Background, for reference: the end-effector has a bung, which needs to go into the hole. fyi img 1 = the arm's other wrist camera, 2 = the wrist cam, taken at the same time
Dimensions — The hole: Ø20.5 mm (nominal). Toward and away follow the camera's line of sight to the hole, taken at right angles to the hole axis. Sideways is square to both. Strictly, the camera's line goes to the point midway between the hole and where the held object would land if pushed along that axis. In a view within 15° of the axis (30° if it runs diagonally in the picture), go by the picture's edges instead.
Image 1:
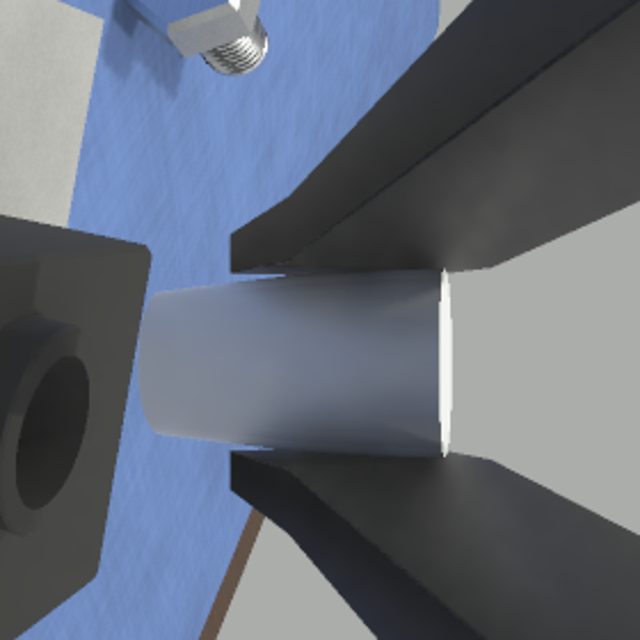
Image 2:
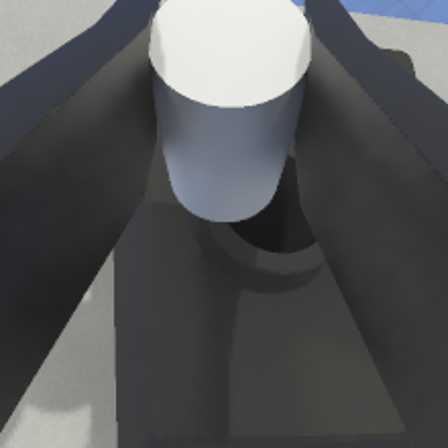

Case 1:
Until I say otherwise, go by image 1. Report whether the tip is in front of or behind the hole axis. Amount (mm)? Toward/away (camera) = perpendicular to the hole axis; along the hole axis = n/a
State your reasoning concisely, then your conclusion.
Image 1: tip at [162, 363], hole at [54, 432]
Image 2: tip at [224, 175], hole at [275, 200]
Let g be the gap along the axis, d the offset away from image 1's camera, and s the offset downward in image 1
s ≈ -11.7 mm
In image 1 it looks 9.9 mm out along the axis: 0.92 g + 0.39 d + 0.02 s = 9.9
In image 2 it looks -0.8 mm out along the axis: 0.56 g + 0.79 d + 0.26 s = -0.8
Solving: g = 14.0 mm, d = -7.1 mm
Answer: 7.1 mm in front
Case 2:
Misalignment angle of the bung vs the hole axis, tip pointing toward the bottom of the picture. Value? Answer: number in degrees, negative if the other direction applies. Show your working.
Tip at [162, 363]
30 mm back along its center line: [419, 362]
If it were straight, that would be at [412, 425]
The difference has a component of 61.5 px toward the top of the picture
At about 8.98 px/mm, that's 61.5 / 8.98 = 6.8 mm
Its tail end leans asin(6.8 / 30) = 13° that way, so its tip points toward the bottom of the picture
Answer: 13
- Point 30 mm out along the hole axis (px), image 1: [277, 495]
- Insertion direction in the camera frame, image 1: [-0.94, -0.23, 0.27]
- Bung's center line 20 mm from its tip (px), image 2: [227, 99]
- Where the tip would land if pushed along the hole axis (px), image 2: [203, 216]
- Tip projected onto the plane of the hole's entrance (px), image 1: [56, 336]
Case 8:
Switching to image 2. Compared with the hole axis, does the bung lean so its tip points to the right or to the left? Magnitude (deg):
12° right
